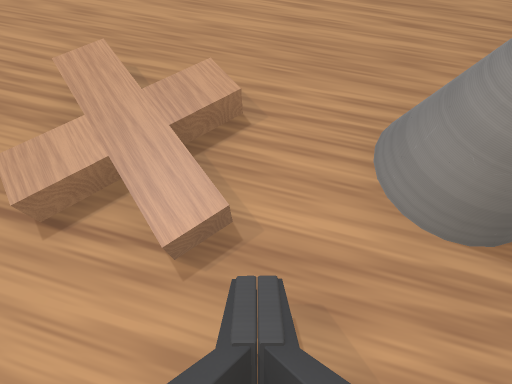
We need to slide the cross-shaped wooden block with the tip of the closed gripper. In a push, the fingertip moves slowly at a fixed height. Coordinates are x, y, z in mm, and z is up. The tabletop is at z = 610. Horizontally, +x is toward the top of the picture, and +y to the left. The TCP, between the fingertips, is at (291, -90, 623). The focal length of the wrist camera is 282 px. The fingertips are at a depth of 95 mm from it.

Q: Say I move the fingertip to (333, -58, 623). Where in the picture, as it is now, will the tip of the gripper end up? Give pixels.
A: (178, 193)

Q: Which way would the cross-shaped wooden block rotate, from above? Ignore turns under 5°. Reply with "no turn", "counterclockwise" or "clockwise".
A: no turn

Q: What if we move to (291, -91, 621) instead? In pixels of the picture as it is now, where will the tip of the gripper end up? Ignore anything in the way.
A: (260, 303)
